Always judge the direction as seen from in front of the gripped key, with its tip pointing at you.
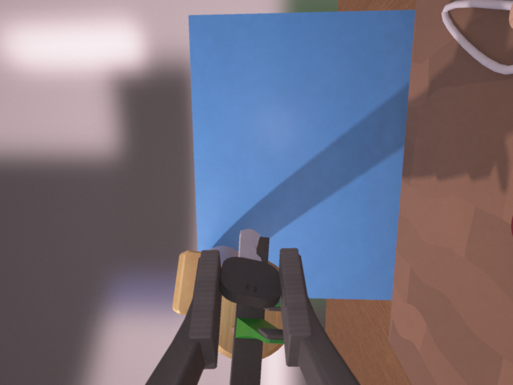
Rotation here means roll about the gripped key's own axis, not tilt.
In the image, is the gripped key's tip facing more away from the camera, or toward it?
Away

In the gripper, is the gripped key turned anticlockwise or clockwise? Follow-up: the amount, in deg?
Anticlockwise, 15°
